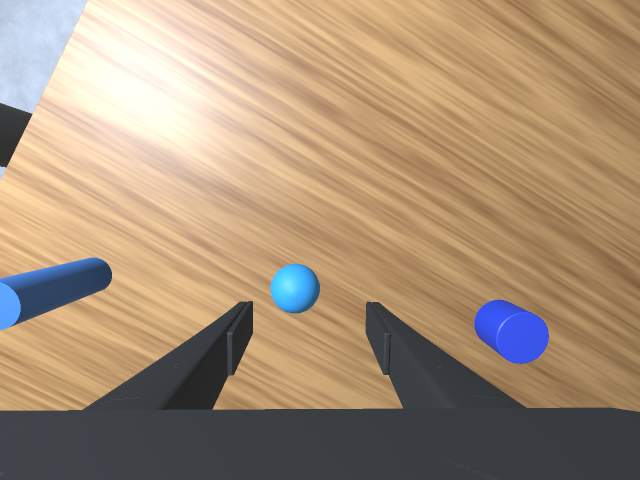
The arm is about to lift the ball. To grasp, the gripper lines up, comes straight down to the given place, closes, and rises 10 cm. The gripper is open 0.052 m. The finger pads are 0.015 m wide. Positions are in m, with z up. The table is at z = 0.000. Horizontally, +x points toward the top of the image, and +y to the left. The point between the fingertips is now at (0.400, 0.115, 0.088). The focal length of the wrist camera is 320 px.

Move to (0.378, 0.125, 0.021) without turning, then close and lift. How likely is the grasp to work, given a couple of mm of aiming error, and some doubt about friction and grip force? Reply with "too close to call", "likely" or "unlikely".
too close to call
